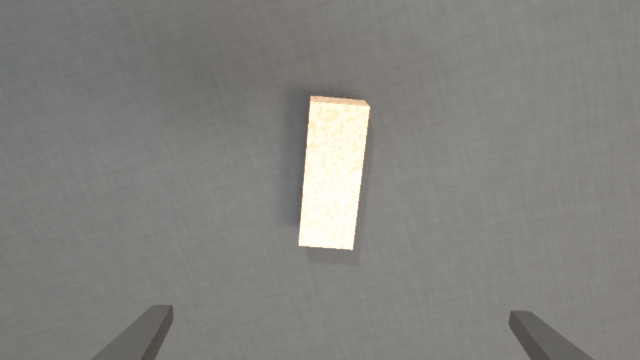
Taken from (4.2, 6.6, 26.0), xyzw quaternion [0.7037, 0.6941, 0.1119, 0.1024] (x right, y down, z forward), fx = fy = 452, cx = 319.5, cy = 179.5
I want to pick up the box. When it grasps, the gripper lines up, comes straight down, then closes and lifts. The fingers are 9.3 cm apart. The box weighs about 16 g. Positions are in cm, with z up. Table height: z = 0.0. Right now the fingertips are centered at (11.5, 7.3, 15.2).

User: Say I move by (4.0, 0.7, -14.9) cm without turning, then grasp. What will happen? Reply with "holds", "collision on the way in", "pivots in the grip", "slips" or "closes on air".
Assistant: holds

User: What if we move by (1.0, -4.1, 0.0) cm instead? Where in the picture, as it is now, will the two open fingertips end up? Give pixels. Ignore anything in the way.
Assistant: (30, 346) and (362, 351)
